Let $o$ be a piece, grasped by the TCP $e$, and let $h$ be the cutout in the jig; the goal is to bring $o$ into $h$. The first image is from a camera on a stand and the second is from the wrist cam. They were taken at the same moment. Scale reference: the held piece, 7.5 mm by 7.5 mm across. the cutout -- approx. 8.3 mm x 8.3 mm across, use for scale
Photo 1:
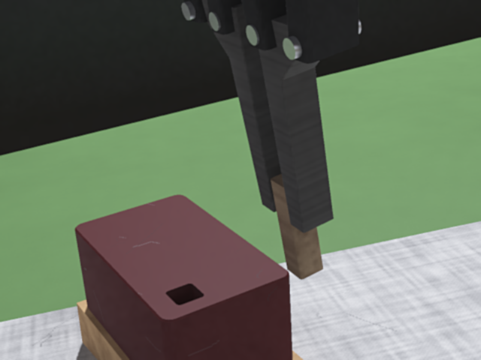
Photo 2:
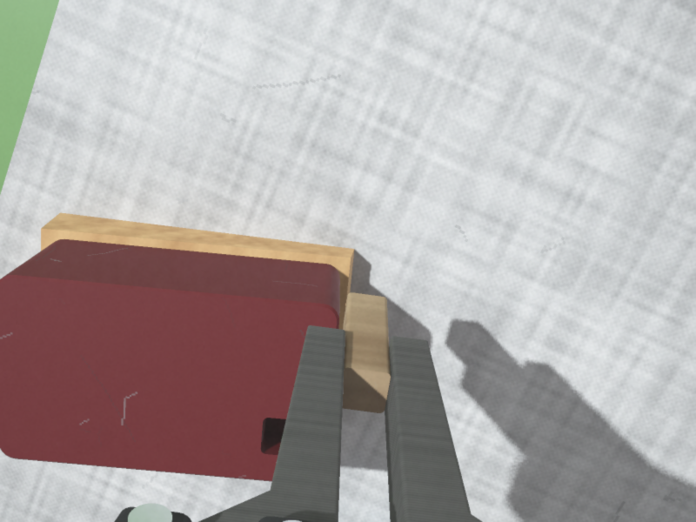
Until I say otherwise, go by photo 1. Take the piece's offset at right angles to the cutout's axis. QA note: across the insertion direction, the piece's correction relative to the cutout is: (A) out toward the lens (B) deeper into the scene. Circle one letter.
A

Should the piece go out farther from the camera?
No
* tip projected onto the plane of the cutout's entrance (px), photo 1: (305, 280)
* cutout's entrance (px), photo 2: (281, 437)

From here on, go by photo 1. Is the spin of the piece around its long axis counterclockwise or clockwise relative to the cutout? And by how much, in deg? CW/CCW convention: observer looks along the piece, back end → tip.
clockwise, 2 degrees

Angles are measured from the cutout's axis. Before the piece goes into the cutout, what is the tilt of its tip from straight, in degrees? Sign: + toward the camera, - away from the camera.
-3°

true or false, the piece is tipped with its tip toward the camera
false
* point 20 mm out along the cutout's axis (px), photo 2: (273, 490)
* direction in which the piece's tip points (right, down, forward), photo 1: [0.18, 0.88, 0.44]
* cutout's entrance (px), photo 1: (184, 294)

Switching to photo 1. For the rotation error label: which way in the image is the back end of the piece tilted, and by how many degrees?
Left, 7°
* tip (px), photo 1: (305, 268)

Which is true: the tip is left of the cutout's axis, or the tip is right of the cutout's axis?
right

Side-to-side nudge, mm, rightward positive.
-32.7 mm
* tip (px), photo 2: (365, 312)
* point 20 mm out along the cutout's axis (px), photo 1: (177, 228)
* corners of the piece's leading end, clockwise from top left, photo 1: (285, 268), (308, 257), (324, 268), (301, 280)
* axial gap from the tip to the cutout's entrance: 3.8 mm
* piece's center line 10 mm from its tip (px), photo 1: (299, 237)
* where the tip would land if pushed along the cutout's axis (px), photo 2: (364, 306)
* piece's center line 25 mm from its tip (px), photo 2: (364, 381)

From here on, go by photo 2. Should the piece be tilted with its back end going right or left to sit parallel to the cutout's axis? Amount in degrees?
right, 1 degree

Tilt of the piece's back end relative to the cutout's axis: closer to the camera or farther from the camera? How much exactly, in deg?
farther, 7 degrees
